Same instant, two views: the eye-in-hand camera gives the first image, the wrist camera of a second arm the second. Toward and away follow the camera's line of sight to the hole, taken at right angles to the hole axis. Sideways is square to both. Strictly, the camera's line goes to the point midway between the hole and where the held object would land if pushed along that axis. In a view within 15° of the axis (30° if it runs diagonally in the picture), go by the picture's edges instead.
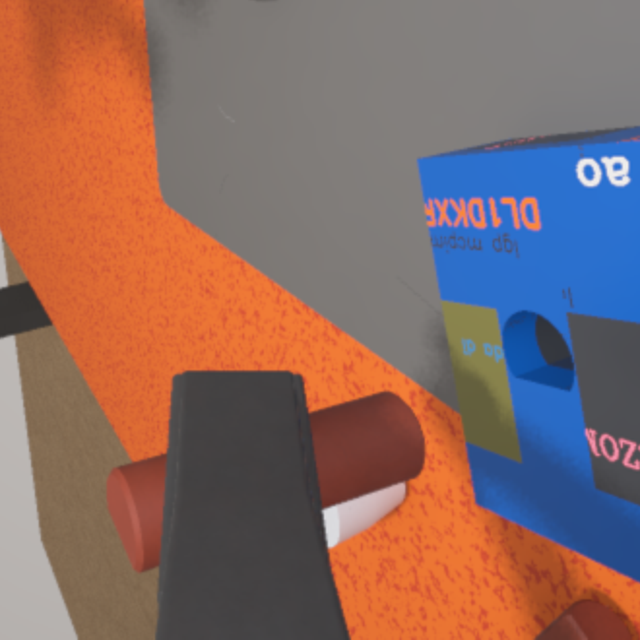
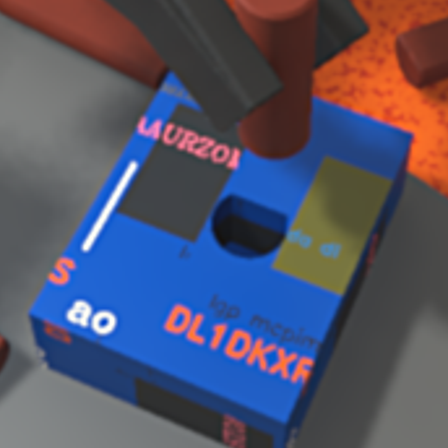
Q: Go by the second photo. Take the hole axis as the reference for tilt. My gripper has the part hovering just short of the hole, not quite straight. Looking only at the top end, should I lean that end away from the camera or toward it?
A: Away from the camera.
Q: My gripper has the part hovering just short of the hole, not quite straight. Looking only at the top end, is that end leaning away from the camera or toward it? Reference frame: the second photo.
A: Toward the camera.
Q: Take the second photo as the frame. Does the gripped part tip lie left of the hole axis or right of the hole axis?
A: right
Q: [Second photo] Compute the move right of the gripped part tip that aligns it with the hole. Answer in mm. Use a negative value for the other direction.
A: -4.2
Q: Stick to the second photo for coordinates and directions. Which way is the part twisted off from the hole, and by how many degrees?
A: Clockwise, 27°
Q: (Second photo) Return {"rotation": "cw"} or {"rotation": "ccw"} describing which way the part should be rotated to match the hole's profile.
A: {"rotation": "ccw"}
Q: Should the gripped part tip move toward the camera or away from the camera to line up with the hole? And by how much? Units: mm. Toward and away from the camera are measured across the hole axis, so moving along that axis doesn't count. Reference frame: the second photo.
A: toward, 4.2 mm
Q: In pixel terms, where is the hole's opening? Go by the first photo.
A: [536, 356]
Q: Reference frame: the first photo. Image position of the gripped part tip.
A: [400, 433]
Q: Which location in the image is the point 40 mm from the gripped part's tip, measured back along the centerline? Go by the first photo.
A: [173, 504]
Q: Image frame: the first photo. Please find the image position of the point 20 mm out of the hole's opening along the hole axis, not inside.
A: [446, 388]
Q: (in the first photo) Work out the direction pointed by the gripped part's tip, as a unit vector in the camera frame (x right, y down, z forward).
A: [0.91, -0.13, 0.40]
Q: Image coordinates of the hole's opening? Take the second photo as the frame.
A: [249, 223]
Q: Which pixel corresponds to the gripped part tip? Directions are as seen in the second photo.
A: [274, 129]
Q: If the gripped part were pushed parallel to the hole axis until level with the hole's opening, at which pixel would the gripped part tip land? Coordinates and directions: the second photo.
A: [270, 206]
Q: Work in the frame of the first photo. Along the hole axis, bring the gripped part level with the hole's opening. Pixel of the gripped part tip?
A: [531, 383]
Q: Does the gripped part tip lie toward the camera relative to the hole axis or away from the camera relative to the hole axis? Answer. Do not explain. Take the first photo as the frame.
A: away
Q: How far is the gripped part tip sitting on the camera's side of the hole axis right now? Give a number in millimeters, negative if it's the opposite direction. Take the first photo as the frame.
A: -4.4
